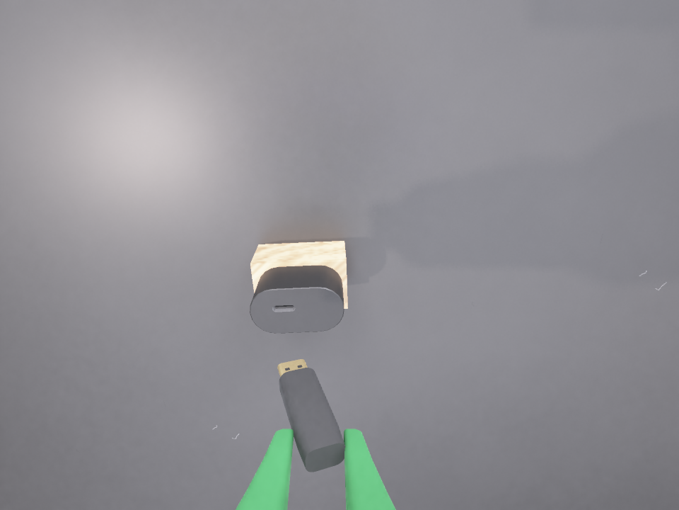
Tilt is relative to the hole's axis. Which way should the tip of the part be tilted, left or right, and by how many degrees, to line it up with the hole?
Right, 18 degrees

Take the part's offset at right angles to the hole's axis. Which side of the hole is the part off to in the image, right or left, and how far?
Right, 5.4 mm

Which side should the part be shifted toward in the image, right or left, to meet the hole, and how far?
Left, 5.4 mm

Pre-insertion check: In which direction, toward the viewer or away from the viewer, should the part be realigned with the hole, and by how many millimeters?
Away from the viewer, 3.0 mm
